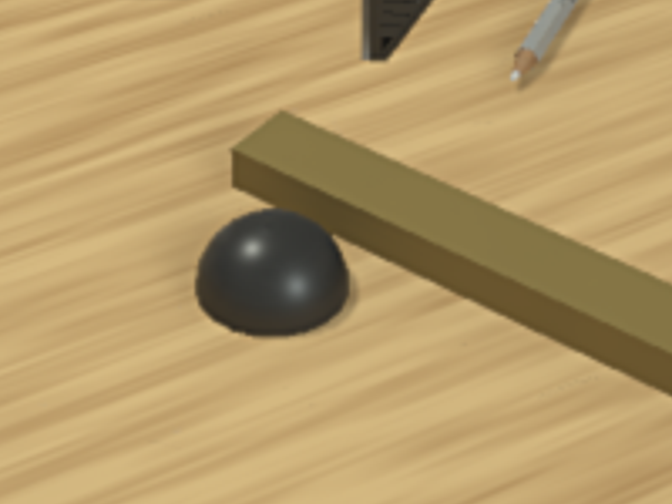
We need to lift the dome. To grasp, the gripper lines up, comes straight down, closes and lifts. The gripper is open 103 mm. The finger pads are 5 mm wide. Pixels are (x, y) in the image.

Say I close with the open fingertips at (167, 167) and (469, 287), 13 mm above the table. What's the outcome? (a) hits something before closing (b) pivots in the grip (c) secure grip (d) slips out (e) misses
d
